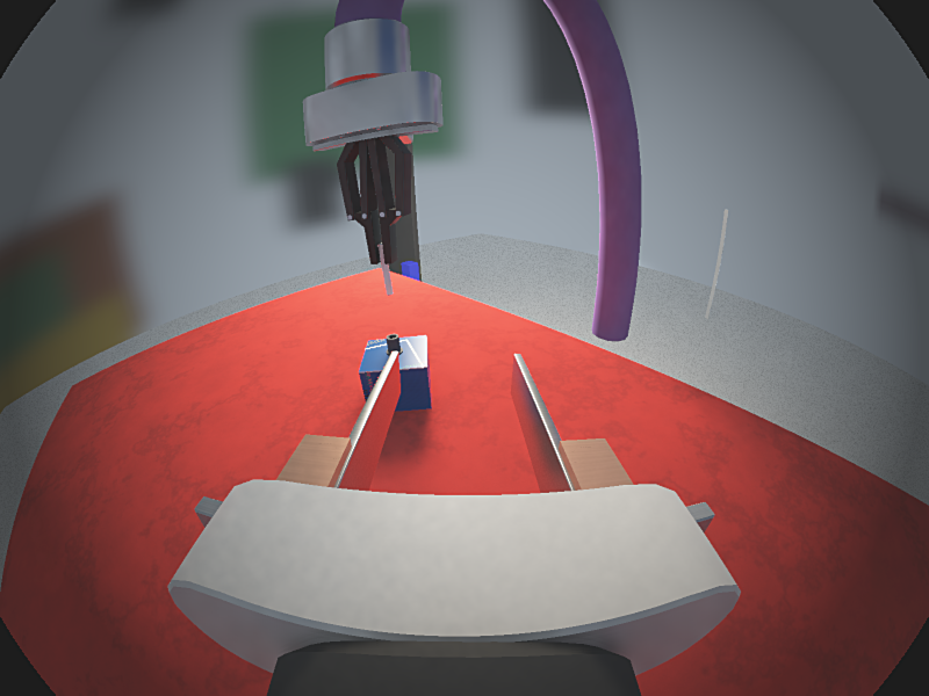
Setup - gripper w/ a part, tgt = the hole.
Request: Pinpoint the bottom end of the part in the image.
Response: [390, 294]
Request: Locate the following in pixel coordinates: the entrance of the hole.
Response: [392, 336]
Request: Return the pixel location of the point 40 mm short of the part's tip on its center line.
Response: [383, 253]
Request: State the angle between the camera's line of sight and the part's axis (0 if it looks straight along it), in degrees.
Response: 77.5 degrees
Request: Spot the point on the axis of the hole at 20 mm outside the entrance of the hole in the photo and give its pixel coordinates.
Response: [389, 317]
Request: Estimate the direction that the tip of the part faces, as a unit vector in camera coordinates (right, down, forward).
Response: [0.11, 0.91, 0.40]
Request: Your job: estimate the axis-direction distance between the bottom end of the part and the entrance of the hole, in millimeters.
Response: 41.4 mm
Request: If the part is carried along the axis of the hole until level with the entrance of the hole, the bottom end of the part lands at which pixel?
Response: [395, 333]
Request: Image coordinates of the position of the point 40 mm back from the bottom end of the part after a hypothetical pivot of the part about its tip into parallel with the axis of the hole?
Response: [385, 253]
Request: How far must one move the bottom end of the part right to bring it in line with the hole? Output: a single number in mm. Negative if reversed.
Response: -3.3
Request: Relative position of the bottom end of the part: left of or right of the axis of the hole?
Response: right
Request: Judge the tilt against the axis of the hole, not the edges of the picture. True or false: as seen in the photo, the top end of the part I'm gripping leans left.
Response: True
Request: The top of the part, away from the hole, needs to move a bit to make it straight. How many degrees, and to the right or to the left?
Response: 3.0° to the right
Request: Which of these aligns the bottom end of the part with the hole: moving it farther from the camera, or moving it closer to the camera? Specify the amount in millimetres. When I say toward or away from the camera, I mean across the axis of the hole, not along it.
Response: Unclear from this view: probably between 8.0 mm closer and 4.0 mm farther. A closer look or another angle would help.
